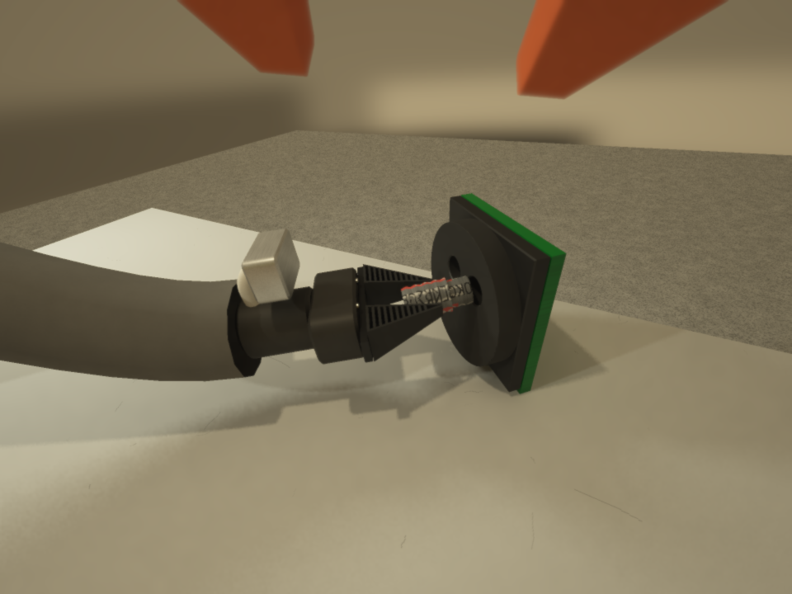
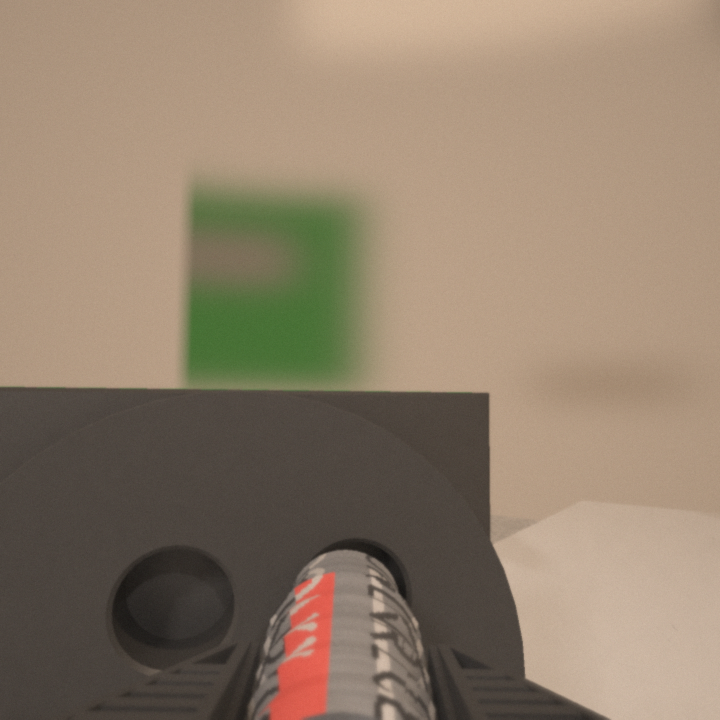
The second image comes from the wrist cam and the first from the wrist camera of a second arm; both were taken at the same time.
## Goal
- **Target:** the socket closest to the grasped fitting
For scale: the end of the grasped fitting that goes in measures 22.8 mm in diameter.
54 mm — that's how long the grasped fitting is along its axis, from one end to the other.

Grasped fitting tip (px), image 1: (469, 289)
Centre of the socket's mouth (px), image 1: (474, 291)
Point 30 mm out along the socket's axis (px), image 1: (439, 299)
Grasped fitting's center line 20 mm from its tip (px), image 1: (445, 295)
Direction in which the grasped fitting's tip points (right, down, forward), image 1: [0.97, -0.23, -0.04]
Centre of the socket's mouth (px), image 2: (354, 599)
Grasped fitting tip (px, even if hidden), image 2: (345, 600)
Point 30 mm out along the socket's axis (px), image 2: (390, 656)
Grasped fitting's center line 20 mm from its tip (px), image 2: (343, 655)
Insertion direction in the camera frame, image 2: [-0.21, 0.07, 0.97]
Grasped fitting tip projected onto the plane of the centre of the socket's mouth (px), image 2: (342, 596)
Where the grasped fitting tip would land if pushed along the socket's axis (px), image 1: (472, 288)
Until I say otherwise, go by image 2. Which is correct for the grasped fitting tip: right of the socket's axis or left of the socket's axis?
Left
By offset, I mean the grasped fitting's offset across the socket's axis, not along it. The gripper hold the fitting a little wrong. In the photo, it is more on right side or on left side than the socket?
Left side
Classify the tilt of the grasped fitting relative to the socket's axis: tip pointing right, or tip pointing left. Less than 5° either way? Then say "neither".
Right
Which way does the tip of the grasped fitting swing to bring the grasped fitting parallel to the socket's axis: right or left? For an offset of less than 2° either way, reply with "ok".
Left
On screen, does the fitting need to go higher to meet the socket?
No
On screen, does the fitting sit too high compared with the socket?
Yes
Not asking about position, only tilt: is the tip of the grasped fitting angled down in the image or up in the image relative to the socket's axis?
Up
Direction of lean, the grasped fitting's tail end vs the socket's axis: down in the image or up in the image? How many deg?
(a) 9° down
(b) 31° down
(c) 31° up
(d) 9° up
a
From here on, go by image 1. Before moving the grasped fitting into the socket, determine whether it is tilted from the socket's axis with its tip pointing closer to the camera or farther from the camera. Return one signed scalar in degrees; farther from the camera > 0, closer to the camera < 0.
-15
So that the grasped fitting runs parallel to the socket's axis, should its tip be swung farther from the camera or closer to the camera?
Farther
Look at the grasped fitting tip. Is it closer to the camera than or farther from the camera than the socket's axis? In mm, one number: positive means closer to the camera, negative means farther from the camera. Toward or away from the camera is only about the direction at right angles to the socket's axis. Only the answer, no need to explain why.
-1.5
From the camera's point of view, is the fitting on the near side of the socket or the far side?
The far side.
